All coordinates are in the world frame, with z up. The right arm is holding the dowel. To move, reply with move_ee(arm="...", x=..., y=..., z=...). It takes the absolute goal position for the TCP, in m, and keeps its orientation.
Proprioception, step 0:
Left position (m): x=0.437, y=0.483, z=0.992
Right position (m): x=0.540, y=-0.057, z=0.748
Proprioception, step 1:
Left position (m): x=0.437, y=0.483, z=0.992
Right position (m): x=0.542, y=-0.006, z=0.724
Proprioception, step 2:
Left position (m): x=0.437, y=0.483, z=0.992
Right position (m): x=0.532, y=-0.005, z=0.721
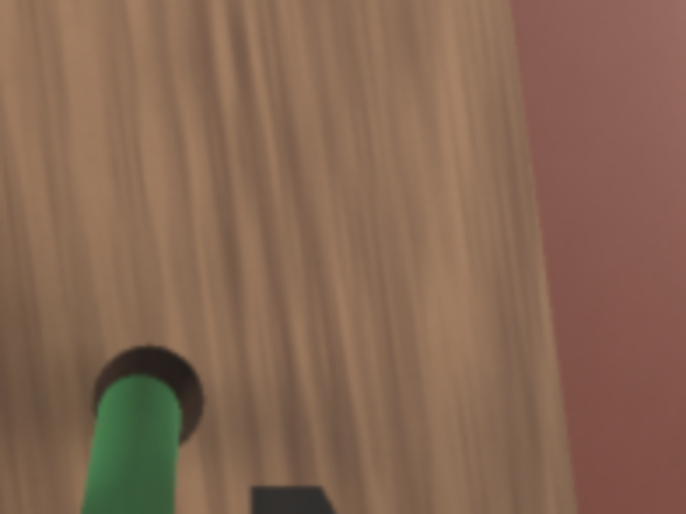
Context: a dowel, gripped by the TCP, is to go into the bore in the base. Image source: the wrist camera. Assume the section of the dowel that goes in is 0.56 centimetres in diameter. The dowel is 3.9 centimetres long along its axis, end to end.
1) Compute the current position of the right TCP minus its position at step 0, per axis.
x=-0.008, y=0.052, z=-0.027
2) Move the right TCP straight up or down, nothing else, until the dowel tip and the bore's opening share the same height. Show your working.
Now at x=0.532, y=-0.005, z=0.721
Move by x=0.000, y=0.000, z=-0.001
x: 0.532 + 0.000 = 0.532
y: -0.005 + 0.000 = -0.005
z: 0.721 - 0.001 = 0.720
Answer: move_ee(arm="right", x=0.532, y=-0.005, z=0.720)
